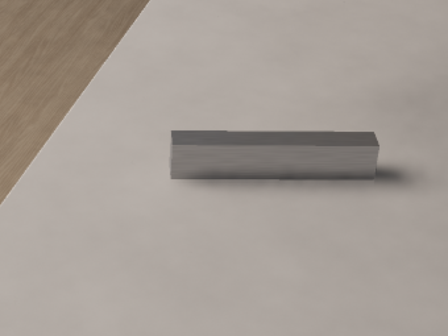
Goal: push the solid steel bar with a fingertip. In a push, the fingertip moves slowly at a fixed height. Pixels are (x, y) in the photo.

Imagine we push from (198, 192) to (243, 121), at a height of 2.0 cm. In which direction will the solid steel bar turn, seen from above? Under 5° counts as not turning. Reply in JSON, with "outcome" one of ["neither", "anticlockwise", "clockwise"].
{"outcome": "clockwise"}
